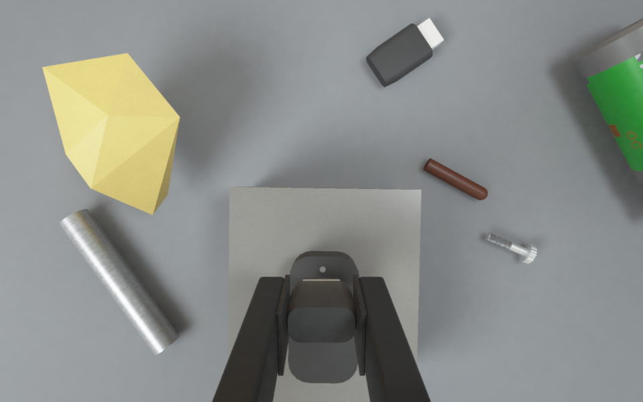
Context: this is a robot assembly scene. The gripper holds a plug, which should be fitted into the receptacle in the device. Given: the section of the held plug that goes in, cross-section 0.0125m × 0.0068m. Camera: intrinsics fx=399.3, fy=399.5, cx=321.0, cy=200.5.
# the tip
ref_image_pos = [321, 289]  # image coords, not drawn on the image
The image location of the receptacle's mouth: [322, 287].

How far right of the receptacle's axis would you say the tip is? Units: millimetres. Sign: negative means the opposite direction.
-0.3

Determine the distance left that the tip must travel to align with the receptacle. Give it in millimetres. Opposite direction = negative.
-0.3

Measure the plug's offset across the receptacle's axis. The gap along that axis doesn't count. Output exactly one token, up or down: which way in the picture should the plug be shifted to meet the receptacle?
down

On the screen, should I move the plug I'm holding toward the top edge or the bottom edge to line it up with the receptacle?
bottom

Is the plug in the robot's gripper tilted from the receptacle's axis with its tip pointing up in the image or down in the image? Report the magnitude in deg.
0°

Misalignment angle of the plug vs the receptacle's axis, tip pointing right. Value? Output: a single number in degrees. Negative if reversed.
0

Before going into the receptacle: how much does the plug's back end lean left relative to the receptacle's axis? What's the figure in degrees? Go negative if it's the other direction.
0

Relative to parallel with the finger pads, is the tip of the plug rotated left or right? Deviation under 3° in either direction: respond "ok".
ok
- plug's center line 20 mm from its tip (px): [321, 307]
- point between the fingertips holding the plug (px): [321, 300]
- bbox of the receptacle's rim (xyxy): [303, 277, 341, 298]
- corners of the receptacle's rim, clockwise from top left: [303, 277], [341, 277], [341, 298], [303, 298]
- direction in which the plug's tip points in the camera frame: [0.00, -0.04, 1.00]
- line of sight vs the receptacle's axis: 14°

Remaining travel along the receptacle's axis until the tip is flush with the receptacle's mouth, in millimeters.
Hard to tell when looking along the axis: probably 0 to 7 mm. A look from the side would help.
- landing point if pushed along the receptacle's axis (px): [321, 285]
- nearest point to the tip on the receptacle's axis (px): [322, 291]
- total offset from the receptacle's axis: 0.8 mm
